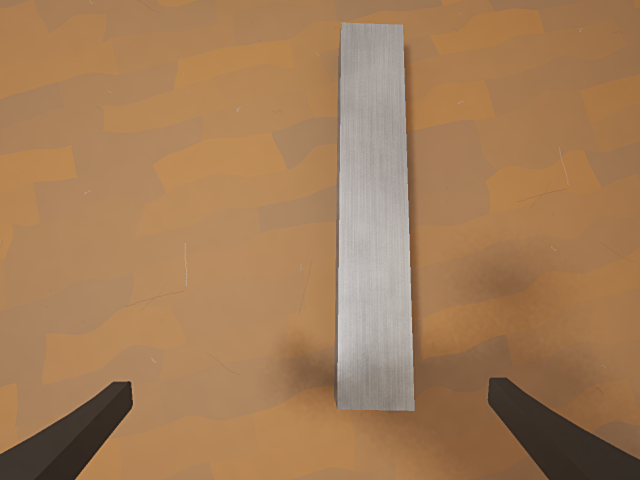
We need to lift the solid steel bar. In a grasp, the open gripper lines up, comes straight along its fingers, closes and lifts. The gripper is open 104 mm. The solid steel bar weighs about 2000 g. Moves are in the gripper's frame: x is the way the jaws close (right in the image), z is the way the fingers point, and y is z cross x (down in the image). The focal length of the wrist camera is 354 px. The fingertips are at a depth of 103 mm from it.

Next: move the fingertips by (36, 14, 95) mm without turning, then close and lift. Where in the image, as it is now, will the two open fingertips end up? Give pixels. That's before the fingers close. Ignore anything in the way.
(283, 318) and (467, 317)

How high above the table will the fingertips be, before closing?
19 mm

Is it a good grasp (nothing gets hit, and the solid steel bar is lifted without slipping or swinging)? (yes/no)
no

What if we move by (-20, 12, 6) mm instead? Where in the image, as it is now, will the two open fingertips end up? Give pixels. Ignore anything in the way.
(77, 420) and (412, 416)

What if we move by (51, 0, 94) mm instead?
(311, 294) and (497, 294)

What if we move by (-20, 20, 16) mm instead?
(102, 421) and (405, 417)

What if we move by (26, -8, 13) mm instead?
(233, 346) and (549, 343)

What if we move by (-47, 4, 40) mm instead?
(65, 346) and (325, 344)

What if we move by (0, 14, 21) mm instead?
(164, 394) and (456, 391)

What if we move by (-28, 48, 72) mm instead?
(154, 400) and (359, 398)

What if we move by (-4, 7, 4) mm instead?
(128, 409) and (469, 405)
